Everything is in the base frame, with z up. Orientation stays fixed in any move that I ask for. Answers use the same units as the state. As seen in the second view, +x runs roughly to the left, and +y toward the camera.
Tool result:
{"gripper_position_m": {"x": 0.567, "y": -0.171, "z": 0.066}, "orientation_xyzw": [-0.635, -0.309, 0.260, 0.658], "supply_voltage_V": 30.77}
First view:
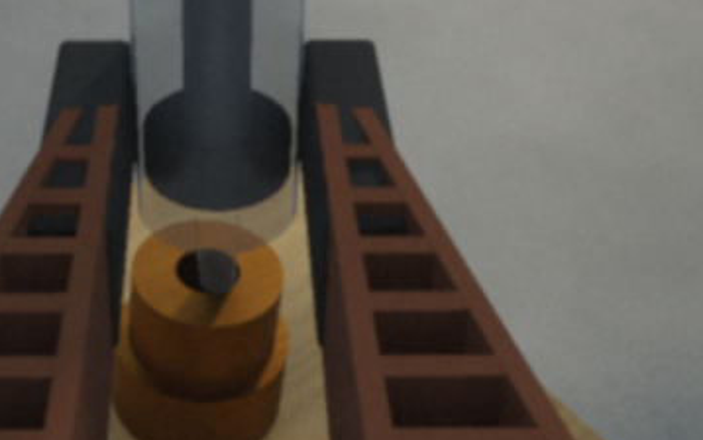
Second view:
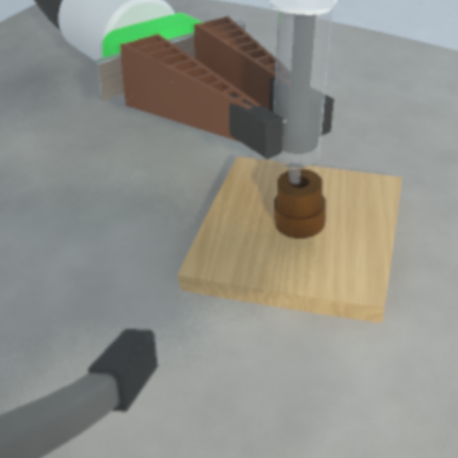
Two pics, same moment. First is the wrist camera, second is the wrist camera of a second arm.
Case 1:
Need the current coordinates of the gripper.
{"x": 0.567, "y": -0.171, "z": 0.066}
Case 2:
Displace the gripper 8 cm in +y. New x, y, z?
{"x": 0.567, "y": -0.091, "z": 0.066}
